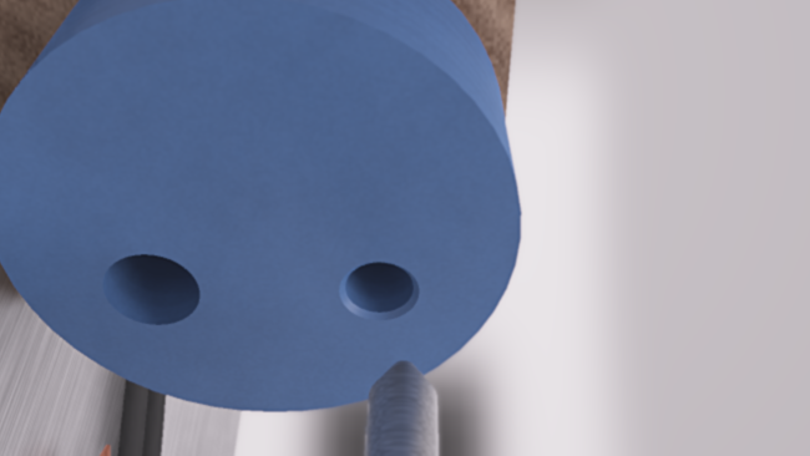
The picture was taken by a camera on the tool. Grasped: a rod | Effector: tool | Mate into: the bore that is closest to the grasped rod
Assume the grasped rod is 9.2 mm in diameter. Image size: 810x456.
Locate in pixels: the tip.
[403, 369]
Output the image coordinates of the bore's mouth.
[379, 291]
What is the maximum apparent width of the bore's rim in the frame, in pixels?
69
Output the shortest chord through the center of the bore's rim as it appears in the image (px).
50
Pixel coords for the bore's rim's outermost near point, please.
[379, 266]
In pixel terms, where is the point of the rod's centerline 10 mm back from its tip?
[402, 424]
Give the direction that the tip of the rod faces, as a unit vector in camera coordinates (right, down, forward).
[0.03, -0.41, 0.91]
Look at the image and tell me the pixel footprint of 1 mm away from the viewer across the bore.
5.0
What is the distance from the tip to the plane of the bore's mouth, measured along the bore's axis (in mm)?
11
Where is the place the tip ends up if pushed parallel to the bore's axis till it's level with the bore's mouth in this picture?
[403, 309]
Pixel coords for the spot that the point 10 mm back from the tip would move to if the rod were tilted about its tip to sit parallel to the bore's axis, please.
[404, 431]
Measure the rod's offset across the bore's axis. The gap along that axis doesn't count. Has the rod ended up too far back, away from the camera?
Yes
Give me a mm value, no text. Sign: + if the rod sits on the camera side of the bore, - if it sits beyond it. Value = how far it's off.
-3
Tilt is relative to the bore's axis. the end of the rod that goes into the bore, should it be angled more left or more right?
left
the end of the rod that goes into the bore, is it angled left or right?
right
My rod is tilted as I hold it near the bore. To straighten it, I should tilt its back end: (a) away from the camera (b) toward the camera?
a
